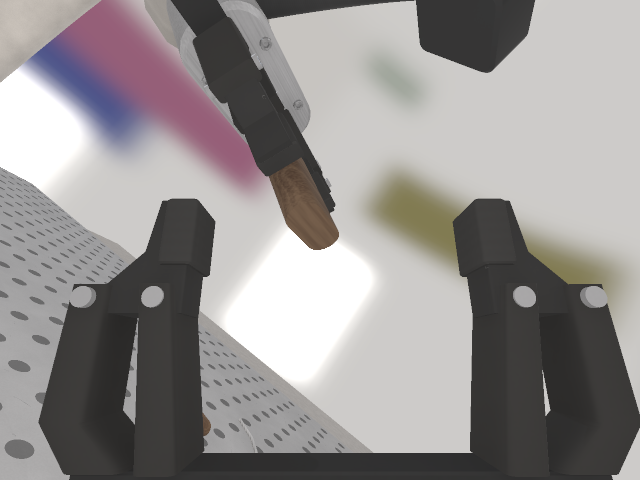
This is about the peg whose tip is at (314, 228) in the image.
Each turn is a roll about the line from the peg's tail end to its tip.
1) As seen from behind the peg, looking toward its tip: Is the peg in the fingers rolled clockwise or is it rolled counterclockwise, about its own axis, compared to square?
clockwise

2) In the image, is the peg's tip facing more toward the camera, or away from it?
toward

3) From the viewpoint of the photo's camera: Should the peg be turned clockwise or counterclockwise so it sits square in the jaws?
clockwise

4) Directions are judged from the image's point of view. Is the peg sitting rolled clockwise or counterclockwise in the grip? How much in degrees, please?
counterclockwise, 3°
